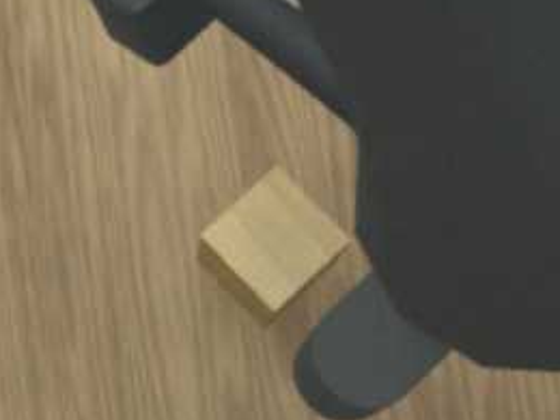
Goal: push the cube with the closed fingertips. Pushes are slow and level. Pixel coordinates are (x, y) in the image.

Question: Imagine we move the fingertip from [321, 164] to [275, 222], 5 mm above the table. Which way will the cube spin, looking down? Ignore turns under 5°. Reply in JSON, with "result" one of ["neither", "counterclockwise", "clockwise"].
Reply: {"result": "counterclockwise"}

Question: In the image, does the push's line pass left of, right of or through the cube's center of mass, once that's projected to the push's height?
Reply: Left of it

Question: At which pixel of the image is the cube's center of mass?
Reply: [270, 250]
